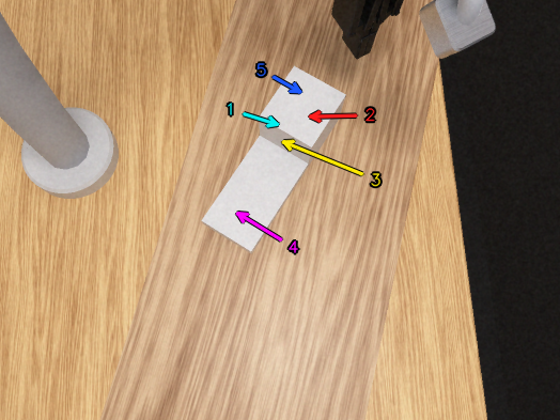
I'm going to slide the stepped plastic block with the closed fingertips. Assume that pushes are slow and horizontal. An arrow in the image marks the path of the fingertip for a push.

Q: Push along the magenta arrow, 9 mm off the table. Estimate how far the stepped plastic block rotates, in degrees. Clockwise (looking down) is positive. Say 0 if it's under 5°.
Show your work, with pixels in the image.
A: The push goes from [280, 239] to [238, 213].
In the image, it goes mostly left.
The center of mass is at [287, 140].
The push's line passes below the center of mass.
Pushing left, below the center of mass, turns it clockwise.
Answer: 23
